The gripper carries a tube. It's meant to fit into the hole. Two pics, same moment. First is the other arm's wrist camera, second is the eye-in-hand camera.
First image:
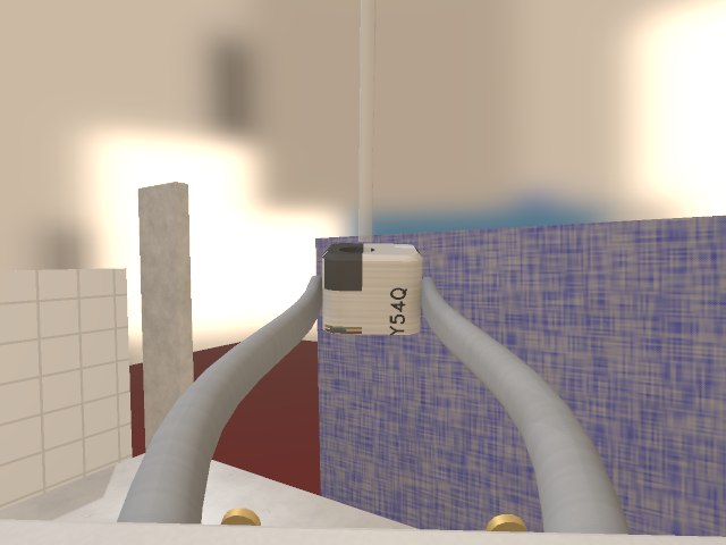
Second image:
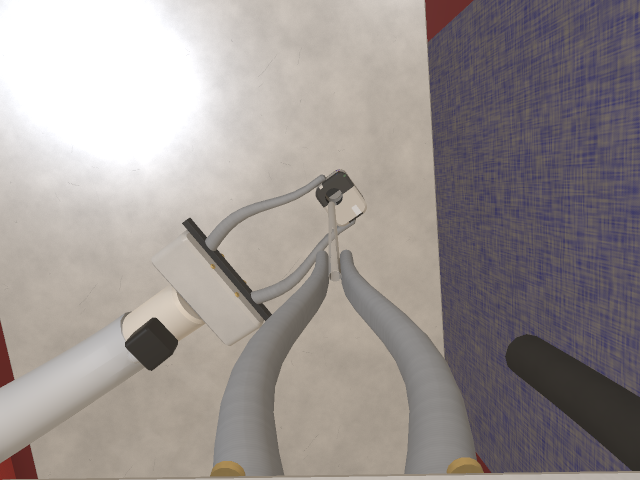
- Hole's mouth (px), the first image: [357, 249]
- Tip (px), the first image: [365, 240]
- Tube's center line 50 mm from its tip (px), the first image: [367, 104]
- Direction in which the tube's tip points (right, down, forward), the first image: [-0.01, 0.98, 0.22]
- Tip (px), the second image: [331, 204]
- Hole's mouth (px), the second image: [334, 196]
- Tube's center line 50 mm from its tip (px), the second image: [332, 219]
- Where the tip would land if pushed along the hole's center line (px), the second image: [331, 203]
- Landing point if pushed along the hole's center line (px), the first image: [365, 252]
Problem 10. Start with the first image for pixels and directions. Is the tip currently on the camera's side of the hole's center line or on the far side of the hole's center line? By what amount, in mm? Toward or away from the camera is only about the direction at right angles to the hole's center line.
Camera's side, 5 mm
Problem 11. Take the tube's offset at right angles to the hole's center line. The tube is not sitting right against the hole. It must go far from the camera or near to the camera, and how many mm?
Far from the camera, by 5 mm.
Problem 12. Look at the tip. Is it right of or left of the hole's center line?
Right
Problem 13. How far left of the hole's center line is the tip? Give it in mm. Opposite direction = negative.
-3
